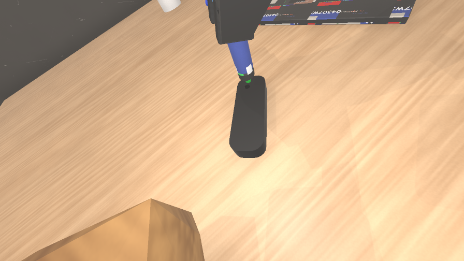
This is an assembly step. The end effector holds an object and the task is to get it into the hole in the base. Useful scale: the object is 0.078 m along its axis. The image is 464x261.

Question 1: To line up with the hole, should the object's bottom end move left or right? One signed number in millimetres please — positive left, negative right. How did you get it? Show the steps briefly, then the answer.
Tip at [248, 80], hole at [247, 86]
Gap along the axis ≈ 7.2 mm
Pushed straight in, it lands at [250, 88]
Its miss has a component of 2.8 px right
Scale that way ≈ 1.34 px/mm
Offset = 2.8 / 1.34 = 2.1 mm
So: +2.1

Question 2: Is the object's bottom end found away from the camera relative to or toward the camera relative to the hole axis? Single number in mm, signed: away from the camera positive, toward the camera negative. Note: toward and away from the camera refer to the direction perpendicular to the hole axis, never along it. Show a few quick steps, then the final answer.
Tip at [248, 80], hole at [247, 86]
Gap along the axis ≈ 7.2 mm
Pushed straight in, it lands at [250, 88]
Its miss has a component of 2.6 px toward the camera
Scale that way ≈ 0.89 px/mm
Offset = 2.6 / 0.89 = 2.9 mm
So: -2.9

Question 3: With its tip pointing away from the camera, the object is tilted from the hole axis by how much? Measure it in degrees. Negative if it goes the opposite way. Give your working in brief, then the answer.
Tip at [248, 80]
20 mm back along its center line: [242, 58]
If it were straight, that would be at [240, 55]
The difference has a component of 2.6 px toward the camera
At about 0.92 px/mm, that's 2.6 / 0.92 = 2.8 mm
Its back end leans asin(2.8 / 20) = 8° that way, so its tip points away from the camera
So: +8
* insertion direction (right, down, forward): [0.32, 0.51, 0.80]
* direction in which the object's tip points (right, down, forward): [0.28, 0.40, 0.87]
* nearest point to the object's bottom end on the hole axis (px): [244, 79]
